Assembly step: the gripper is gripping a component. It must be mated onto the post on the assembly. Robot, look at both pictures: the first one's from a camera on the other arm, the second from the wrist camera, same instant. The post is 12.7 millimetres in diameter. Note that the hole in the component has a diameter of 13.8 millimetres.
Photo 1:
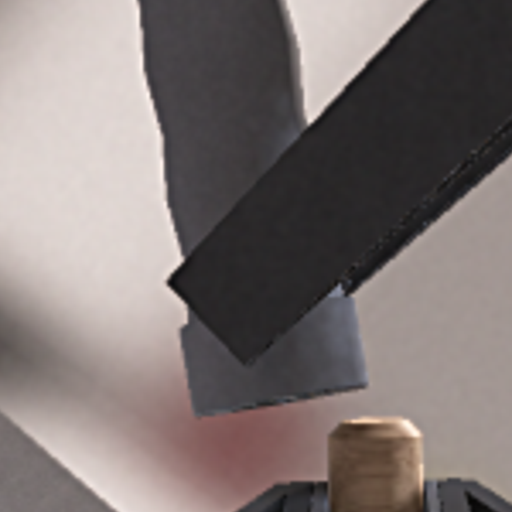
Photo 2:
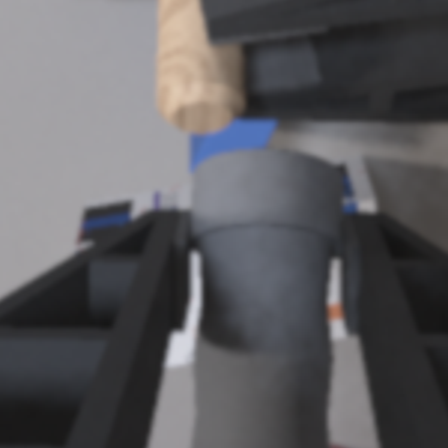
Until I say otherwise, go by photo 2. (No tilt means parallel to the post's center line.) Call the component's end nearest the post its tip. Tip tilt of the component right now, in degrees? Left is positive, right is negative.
-4°
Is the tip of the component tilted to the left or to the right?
The tip is tilted to the right.
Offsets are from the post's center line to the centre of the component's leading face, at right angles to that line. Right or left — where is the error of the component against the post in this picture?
Right
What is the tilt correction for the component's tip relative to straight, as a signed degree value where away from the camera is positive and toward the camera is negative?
+9°
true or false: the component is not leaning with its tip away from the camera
true
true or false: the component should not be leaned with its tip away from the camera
false
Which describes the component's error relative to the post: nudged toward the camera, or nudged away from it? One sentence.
It's nudged away from the camera.
